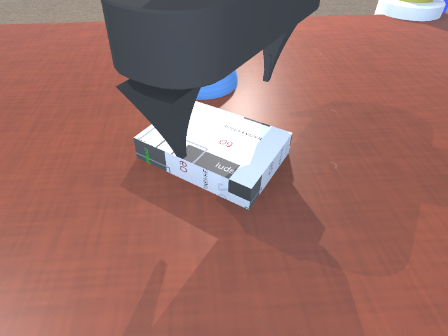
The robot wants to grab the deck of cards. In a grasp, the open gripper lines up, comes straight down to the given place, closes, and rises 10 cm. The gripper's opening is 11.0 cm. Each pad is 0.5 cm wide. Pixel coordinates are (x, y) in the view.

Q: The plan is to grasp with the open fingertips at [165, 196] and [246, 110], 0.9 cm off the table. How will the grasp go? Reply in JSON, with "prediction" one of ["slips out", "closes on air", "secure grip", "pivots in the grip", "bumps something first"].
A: {"prediction": "secure grip"}
